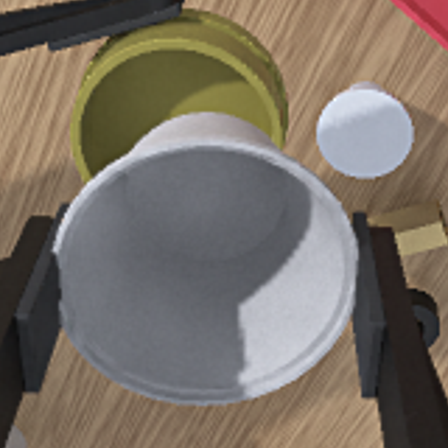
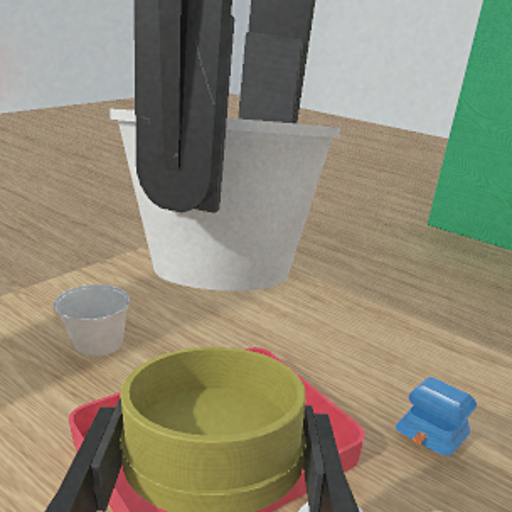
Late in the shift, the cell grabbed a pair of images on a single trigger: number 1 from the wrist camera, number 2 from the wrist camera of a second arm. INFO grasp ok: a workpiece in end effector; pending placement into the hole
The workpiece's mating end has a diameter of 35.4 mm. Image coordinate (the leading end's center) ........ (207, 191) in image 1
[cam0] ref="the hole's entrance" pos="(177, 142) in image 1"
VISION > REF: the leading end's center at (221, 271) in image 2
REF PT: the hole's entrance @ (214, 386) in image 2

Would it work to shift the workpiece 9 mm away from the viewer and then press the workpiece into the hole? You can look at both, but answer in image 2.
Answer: Not yet. That move goes the wrong way. Tilt the workpiece's tail end 4 degrees toward the viewer, pivoting on its leading end. Shift the workpiece 9 mm toward the viewer. Then guide it straight in.
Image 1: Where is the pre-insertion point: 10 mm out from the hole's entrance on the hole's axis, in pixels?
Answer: (173, 158)
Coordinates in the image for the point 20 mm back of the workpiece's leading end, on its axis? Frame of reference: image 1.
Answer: (207, 236)
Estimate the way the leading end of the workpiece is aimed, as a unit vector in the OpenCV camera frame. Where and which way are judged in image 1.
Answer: [-0.11, -0.41, 0.91]
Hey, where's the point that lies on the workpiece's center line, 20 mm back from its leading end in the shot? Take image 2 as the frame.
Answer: (224, 192)
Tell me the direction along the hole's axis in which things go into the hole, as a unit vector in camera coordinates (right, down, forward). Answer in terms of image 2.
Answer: [-0.05, 0.86, 0.51]
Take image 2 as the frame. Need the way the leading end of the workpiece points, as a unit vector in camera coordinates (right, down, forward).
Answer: [-0.07, 0.89, 0.45]
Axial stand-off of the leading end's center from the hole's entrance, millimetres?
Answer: 30 mm
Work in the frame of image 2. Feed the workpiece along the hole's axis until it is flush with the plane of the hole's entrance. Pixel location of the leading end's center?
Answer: (220, 371)
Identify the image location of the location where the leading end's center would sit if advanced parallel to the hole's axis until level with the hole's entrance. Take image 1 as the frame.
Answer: (215, 137)
